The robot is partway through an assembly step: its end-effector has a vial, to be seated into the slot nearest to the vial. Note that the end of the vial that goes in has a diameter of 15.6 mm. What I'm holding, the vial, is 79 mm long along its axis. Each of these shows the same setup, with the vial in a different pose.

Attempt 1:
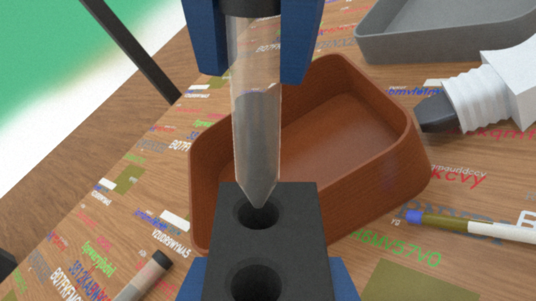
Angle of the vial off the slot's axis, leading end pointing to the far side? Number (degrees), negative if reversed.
0

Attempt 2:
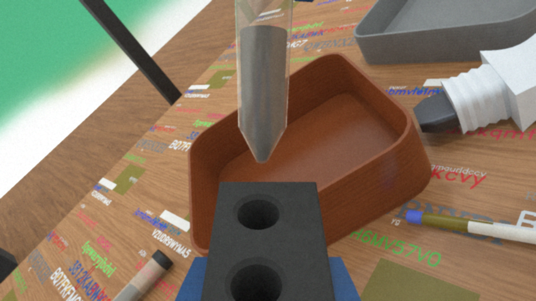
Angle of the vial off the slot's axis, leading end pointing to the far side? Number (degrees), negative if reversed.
-2

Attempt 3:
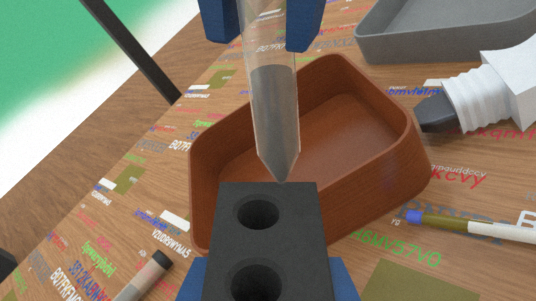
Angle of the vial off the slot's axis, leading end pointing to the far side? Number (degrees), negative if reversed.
-1

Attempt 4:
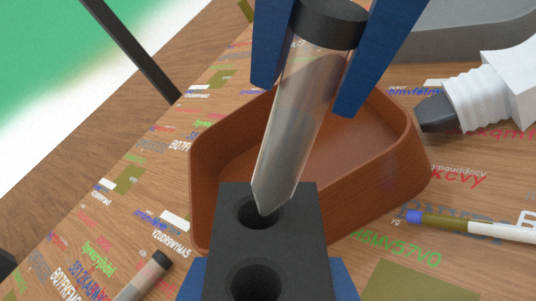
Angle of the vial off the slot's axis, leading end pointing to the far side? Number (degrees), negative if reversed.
+5
